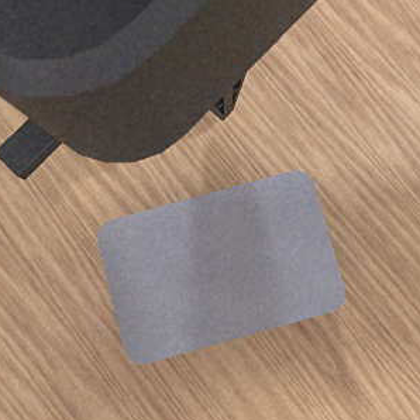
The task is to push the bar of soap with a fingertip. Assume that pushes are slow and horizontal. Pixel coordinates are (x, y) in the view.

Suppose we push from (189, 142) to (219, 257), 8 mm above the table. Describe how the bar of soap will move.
It slides along with almost no turn.
